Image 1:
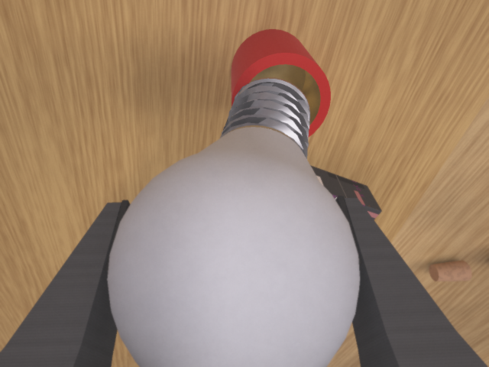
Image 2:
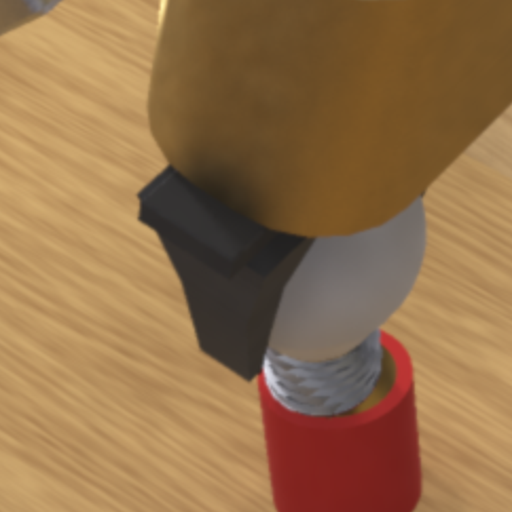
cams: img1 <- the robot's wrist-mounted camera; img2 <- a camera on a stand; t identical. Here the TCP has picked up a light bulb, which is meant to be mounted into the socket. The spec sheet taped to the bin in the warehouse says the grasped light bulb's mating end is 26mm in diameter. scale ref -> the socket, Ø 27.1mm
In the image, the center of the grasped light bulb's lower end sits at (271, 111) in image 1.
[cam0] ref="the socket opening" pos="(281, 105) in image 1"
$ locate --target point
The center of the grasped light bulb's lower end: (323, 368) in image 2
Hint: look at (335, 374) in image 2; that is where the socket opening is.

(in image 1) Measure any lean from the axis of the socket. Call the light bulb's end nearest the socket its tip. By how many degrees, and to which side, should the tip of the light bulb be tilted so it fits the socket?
16° to the left

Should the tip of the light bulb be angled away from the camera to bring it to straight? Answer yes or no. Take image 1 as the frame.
yes

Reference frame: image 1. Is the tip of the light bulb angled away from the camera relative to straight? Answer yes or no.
no

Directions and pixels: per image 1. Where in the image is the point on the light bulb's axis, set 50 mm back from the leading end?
(241, 240)

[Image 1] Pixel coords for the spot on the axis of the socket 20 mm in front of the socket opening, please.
(290, 132)

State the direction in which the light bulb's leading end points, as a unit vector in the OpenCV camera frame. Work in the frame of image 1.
[0.19, -0.73, 0.66]

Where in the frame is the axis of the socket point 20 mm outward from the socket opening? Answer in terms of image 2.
(327, 307)

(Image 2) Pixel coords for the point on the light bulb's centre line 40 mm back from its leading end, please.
(311, 272)

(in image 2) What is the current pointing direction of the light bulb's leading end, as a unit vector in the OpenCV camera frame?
[0.02, 0.51, 0.86]

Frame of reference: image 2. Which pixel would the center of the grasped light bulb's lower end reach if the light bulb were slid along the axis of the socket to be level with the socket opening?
(325, 385)

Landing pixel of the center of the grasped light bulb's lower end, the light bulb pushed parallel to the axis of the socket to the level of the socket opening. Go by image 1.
(270, 105)
